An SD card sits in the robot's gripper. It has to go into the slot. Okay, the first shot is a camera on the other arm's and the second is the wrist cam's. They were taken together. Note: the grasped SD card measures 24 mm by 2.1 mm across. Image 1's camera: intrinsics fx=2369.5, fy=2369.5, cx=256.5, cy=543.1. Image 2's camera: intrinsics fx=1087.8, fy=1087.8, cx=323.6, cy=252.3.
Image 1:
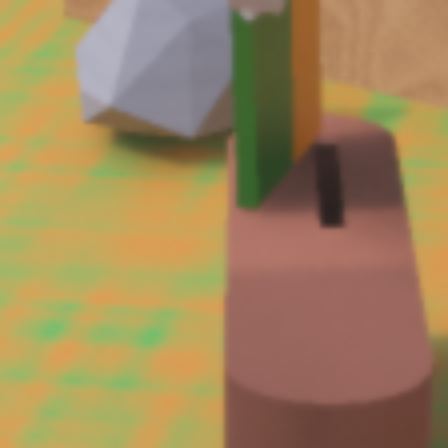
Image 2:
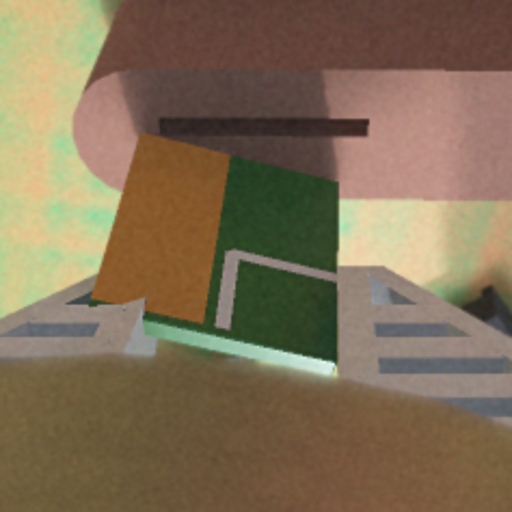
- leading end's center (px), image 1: (281, 169)
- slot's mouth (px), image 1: (328, 184)
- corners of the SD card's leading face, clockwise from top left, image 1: (302, 131), (321, 132), (257, 210), (236, 209)
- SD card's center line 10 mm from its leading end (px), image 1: (278, 70)
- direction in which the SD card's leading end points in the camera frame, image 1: [0.03, 0.88, 0.47]
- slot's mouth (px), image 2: (263, 127)
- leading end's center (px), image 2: (239, 163)
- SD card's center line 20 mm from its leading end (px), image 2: (224, 266)
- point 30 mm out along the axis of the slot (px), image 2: (244, 282)
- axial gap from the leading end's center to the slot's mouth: 0.5 mm
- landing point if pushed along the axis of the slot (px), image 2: (239, 161)
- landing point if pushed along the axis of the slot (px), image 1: (281, 174)
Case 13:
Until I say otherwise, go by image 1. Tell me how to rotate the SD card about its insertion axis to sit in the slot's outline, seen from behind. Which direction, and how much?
Counterclockwise, 16 degrees
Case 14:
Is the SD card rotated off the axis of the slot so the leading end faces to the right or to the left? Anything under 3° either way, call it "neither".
neither
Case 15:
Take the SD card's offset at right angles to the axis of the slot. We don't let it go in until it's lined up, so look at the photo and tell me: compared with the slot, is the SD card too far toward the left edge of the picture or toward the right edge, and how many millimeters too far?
Toward the left edge, 4.7 mm
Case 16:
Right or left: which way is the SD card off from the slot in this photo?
It's off to the left.
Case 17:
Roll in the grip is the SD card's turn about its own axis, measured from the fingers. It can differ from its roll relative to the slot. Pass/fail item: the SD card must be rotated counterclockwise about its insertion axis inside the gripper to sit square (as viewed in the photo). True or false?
True
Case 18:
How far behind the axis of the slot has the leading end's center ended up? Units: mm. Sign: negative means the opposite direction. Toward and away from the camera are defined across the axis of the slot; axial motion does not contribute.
2.9
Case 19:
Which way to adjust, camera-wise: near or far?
Near.
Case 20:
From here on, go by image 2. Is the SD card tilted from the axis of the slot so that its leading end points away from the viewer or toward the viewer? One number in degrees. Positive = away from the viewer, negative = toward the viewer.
-1
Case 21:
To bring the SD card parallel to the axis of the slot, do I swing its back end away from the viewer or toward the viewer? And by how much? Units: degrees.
toward, 1°
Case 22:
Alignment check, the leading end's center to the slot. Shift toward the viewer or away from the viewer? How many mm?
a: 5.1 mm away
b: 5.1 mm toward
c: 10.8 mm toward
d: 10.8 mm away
b
